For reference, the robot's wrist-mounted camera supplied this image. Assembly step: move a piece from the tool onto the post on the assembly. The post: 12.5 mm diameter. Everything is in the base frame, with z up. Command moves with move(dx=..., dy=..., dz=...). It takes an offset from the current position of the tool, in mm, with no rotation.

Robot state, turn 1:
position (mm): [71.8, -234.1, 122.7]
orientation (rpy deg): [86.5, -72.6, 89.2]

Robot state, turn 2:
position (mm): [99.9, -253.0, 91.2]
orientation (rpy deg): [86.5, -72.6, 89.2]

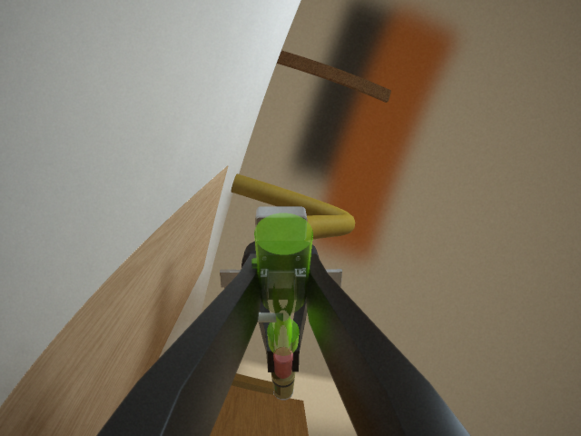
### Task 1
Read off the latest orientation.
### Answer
[86.5, -72.6, 89.2]
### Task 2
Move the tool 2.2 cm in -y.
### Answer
move(dx=0.0, dy=-22.0, dz=0.0)
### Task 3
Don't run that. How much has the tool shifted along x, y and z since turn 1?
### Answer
[28.1, -18.9, -31.5]
